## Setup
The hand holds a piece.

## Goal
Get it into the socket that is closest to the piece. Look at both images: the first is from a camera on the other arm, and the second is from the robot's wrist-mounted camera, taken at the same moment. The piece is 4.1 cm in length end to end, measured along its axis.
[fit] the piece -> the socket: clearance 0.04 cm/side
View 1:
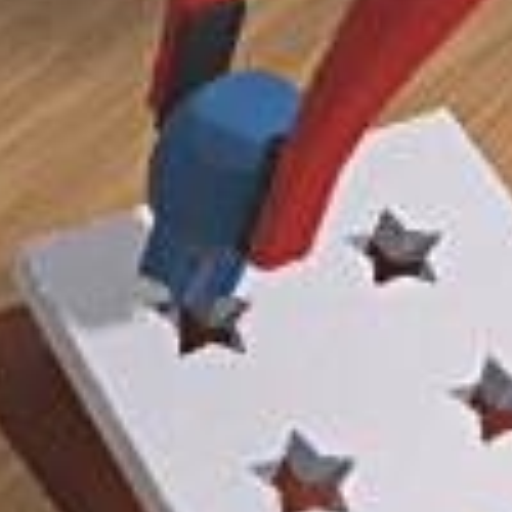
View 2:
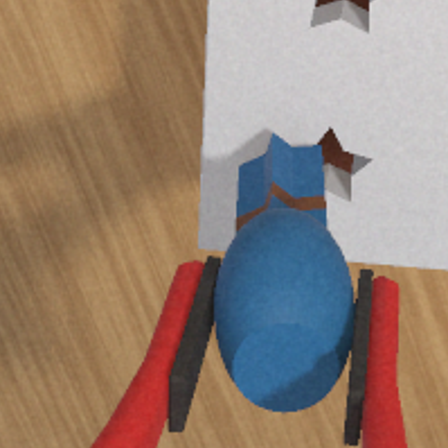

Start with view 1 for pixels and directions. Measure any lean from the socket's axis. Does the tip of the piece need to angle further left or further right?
Further right
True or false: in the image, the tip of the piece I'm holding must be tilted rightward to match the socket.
True
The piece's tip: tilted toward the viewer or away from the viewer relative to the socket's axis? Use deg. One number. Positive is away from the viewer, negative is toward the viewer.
8.9
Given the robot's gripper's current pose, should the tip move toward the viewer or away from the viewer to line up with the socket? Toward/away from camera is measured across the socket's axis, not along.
toward
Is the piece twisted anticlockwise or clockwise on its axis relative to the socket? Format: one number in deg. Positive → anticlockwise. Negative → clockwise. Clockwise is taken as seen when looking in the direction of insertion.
17.4
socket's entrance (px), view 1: (204, 317)
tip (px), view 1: (186, 272)
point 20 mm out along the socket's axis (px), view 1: (232, 230)
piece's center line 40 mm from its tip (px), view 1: (246, 122)
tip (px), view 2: (283, 164)
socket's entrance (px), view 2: (327, 167)
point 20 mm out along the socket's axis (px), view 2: (314, 246)
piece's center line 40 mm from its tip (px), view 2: (286, 364)
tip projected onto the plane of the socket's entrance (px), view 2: (284, 160)
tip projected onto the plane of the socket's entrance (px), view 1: (185, 277)
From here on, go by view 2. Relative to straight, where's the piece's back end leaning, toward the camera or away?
It's leaning away from the camera.
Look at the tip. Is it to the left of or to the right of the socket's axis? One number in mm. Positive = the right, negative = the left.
-7.3
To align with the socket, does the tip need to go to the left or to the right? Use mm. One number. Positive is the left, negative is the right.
-7.3
